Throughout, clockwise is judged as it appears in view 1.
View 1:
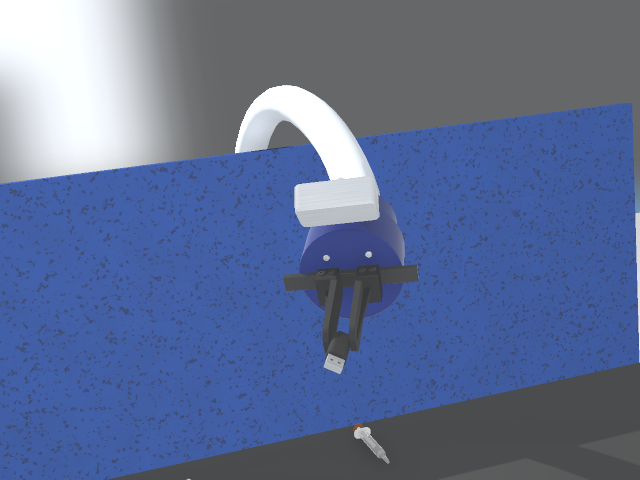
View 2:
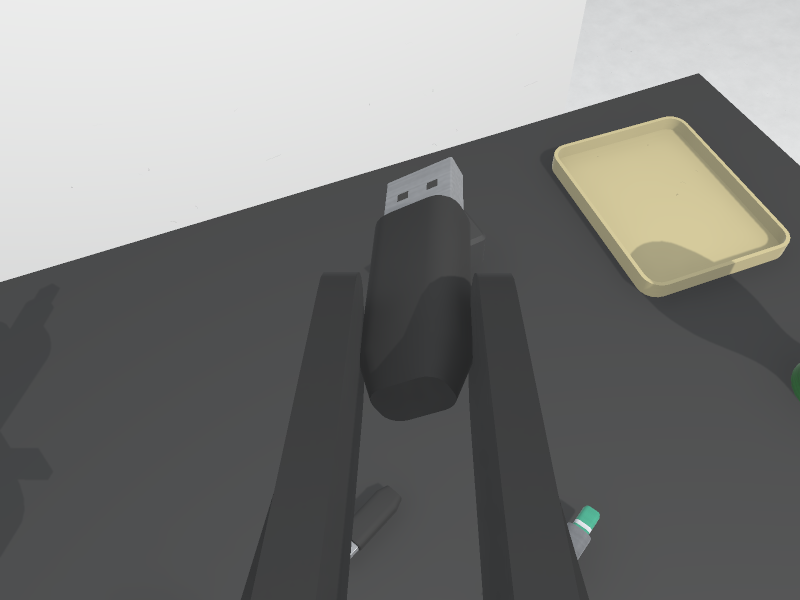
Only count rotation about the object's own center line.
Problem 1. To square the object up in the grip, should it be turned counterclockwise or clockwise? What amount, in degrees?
Counterclockwise, 29°
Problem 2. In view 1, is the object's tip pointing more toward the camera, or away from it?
Toward
